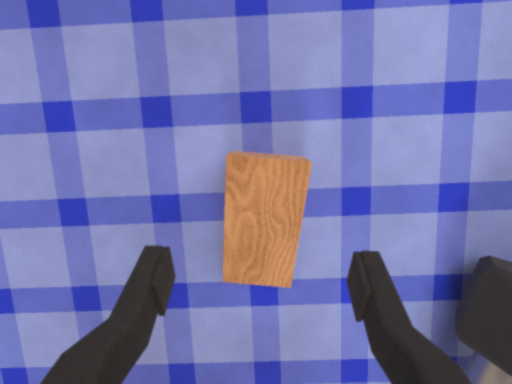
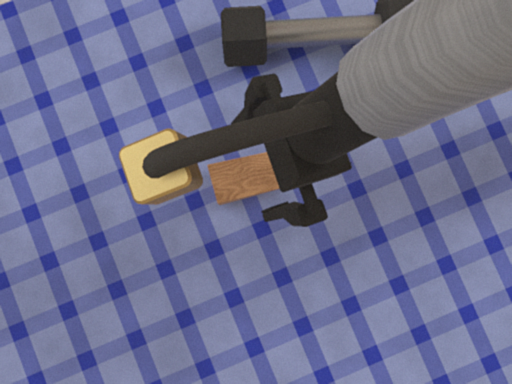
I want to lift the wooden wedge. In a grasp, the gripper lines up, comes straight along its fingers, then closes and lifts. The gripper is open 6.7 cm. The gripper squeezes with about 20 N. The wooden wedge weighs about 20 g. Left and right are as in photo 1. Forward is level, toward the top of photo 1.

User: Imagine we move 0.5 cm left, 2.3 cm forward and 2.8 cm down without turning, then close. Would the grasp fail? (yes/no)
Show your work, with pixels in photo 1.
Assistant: Open fingertips: (177, 188) and (325, 191)
Their height above the table: 1.2 cm
Way in: clear.
The fingers overlap it by 0.9 cm from their tips.
Width at the pads: 3.4 cm
Once gripped, the pads press on it head-on.
Weight: about 20 g
Center of mass: (263, 207)
The pads can hold that.
Answer: no
